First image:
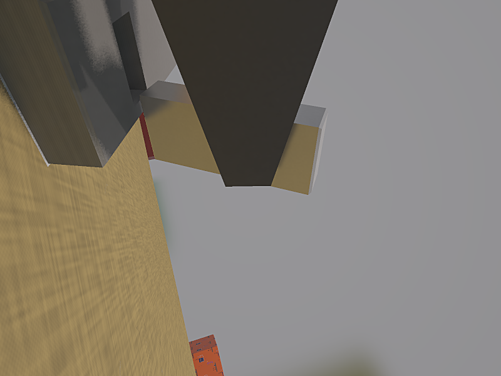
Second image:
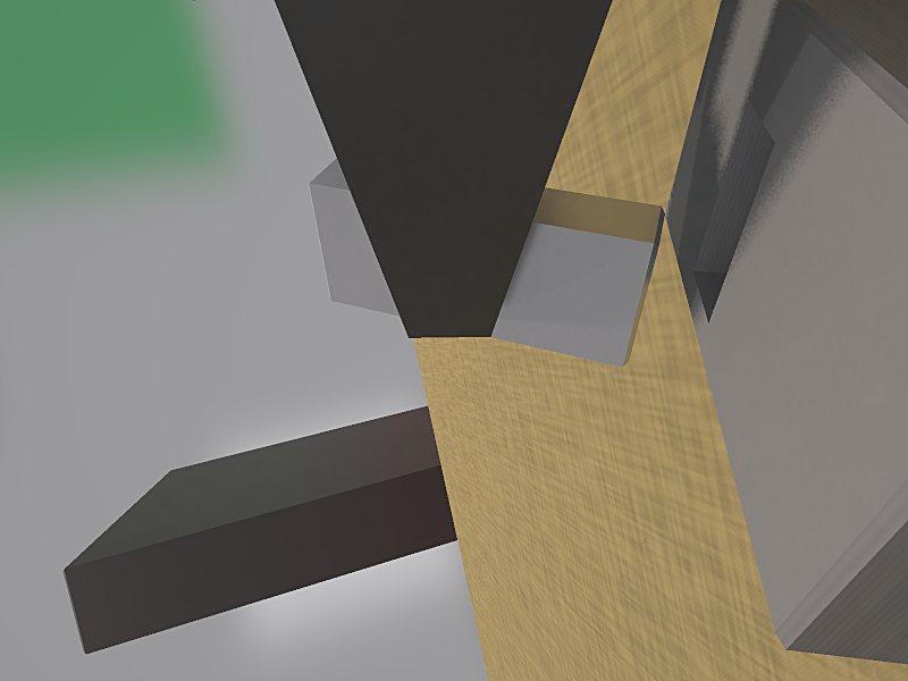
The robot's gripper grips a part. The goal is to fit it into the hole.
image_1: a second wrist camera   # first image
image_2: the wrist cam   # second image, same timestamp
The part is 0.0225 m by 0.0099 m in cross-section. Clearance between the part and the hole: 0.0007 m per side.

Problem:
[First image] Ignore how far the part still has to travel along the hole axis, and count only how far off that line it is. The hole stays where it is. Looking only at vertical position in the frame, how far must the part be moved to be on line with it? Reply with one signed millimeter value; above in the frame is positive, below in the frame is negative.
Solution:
+17 mm
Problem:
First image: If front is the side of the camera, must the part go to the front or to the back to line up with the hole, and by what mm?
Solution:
To the front, 2 mm.
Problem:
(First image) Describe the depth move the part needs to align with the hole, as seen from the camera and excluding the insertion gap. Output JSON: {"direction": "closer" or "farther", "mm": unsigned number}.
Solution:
{"direction": "closer", "mm": 2}
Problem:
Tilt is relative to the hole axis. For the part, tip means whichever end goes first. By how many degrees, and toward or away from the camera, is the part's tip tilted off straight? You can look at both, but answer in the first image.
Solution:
11 degrees, away from the camera.
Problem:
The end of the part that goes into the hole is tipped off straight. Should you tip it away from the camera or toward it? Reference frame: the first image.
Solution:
toward
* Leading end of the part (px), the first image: (154, 121)
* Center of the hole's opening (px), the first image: (131, 61)
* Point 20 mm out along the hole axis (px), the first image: (198, 64)
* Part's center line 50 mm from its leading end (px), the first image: (312, 152)
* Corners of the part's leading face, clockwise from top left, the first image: (139, 95), (155, 83), (167, 141), (154, 155)
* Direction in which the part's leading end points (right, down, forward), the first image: [-0.94, -0.22, 0.25]
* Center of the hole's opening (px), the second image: (727, 217)
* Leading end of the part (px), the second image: (646, 291)
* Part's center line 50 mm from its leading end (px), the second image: (341, 232)
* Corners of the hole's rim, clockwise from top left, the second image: (748, 100), (775, 143), (708, 323), (693, 271)
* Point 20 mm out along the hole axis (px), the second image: (559, 208)
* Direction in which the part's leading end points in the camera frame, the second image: [0.94, 0.22, -0.25]
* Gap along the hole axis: 6 mm
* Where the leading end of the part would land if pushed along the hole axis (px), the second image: (685, 293)
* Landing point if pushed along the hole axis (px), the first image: (137, 119)
